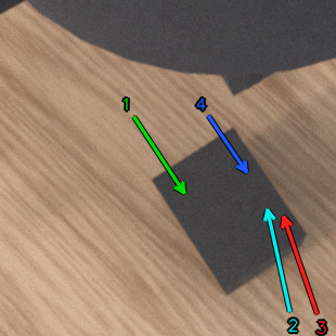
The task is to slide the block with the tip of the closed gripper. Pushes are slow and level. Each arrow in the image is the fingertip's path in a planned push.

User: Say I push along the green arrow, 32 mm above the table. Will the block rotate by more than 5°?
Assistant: Yes
